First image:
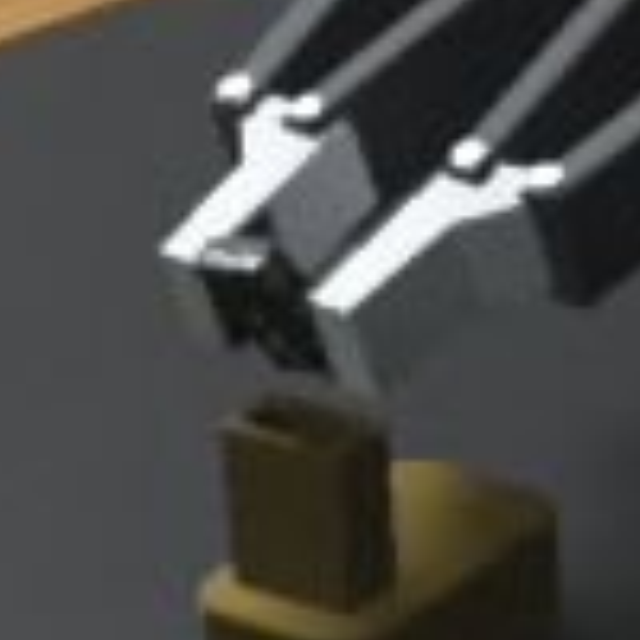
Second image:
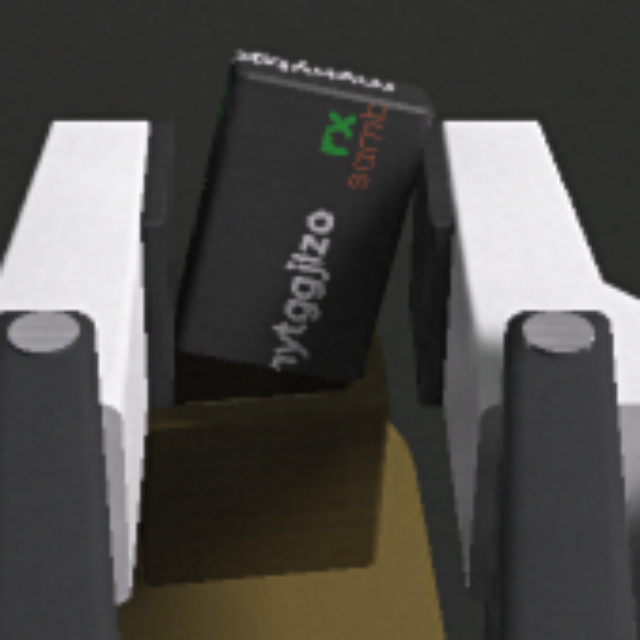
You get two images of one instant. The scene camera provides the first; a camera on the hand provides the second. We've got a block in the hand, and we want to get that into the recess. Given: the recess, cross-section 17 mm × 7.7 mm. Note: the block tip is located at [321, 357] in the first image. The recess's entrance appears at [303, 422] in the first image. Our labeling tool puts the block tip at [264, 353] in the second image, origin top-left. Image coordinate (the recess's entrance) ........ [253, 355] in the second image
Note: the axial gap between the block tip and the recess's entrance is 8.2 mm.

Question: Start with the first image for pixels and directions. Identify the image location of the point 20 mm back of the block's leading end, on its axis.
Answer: [245, 269]

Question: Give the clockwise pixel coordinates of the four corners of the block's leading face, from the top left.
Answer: [299, 338], [367, 343], [345, 376], [276, 371]

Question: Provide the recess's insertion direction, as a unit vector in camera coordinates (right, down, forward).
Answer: [0.03, 0.92, 0.38]

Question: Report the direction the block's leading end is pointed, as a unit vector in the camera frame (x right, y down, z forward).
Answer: [0.51, 0.67, 0.54]

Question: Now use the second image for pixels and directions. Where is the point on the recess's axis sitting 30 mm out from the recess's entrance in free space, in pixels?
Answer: [251, 119]

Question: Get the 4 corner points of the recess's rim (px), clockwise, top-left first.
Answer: [152, 327], [345, 311], [357, 383], [158, 400]

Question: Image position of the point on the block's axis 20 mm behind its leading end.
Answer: [322, 124]

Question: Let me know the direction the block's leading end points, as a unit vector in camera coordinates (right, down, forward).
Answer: [-0.23, 0.91, 0.35]

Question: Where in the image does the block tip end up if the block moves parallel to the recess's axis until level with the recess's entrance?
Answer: [264, 410]

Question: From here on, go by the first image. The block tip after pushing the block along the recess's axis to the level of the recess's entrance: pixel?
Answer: [325, 406]

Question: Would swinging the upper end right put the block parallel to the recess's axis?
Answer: yes

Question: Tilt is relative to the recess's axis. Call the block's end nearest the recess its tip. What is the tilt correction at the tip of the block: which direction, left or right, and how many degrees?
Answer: Left, 30°

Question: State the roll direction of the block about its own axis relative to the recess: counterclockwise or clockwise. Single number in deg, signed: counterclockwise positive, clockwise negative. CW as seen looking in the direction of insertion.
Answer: -6

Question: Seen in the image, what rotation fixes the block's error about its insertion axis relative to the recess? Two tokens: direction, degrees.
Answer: anticlockwise 6

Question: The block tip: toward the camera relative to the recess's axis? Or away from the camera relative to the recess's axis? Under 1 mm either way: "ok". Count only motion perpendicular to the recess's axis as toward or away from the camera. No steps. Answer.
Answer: away

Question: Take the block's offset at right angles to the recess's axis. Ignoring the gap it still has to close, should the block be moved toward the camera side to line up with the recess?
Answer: Yes

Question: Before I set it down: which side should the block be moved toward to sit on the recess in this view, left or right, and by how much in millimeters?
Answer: Left, 3.4 millimeters

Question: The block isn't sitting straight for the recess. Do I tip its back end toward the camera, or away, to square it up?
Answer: Away

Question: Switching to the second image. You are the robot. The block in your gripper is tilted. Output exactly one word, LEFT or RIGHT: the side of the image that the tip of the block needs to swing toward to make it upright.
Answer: RIGHT

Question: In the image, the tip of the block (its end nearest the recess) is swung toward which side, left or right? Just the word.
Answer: left
